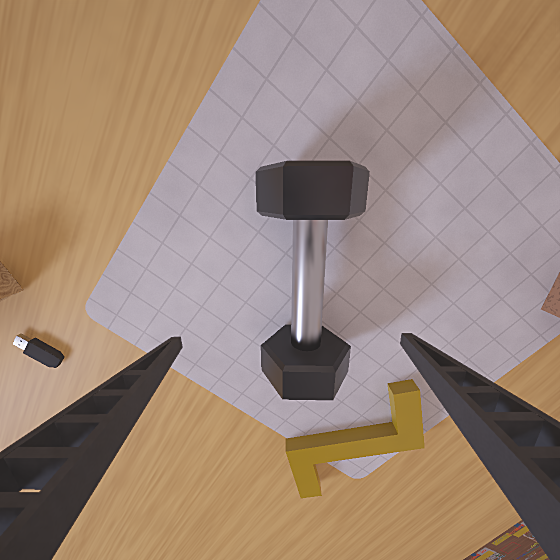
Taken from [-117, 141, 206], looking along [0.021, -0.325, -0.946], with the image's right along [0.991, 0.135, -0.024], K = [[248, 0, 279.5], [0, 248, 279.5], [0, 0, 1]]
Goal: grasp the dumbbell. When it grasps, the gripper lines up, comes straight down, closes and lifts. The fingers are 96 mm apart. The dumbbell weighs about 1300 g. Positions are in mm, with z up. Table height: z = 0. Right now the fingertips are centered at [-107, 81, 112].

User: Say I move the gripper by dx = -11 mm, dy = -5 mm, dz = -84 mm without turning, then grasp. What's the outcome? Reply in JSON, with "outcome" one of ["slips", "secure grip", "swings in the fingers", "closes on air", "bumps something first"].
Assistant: {"outcome": "secure grip"}
